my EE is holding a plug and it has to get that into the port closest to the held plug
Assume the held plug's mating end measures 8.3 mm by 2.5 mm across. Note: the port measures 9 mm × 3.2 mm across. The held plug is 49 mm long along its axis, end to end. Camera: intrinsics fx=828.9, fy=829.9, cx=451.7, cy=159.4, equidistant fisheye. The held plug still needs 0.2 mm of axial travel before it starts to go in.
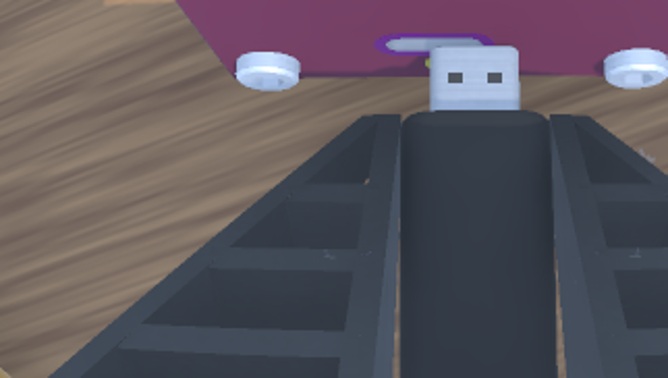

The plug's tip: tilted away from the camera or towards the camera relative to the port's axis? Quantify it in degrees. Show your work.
If it were straight, the plug would be seen about 68° from end-on
It's seen about 68° from end-on
Its rear end leans 68 - 68 = 0°
=> 0°
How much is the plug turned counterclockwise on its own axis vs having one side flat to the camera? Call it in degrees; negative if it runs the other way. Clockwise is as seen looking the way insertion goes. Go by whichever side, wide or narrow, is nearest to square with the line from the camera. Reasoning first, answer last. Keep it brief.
Across its tip, its midline runs from (431, 49) to (517, 49)
Square to the camera, that would run from (431, 50) to (517, 48)
So it's rolled about 2° clockwise
=> -2
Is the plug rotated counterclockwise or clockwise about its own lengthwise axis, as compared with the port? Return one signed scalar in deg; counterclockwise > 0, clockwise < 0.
-1
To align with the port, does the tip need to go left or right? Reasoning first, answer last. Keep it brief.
Tip at (474, 49), port at (434, 44)
Gap along the axis ≈ 0.2 mm
Pushed straight in, it lands at (474, 47)
Its miss has a component of 40.3 px right
Scale that way ≈ 10.58 px/mm
Offset = 40.3 / 10.58 = 3.8 mm
=> Left
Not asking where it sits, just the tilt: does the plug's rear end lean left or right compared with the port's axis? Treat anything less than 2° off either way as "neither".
neither
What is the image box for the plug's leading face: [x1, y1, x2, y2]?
[431, 44, 517, 54]
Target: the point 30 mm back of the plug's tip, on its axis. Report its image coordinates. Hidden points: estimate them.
(478, 373)
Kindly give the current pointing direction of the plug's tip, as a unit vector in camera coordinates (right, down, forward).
[-0.01, -0.97, 0.25]
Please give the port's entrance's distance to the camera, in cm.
7.8 cm
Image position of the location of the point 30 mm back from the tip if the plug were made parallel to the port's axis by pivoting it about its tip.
(476, 373)
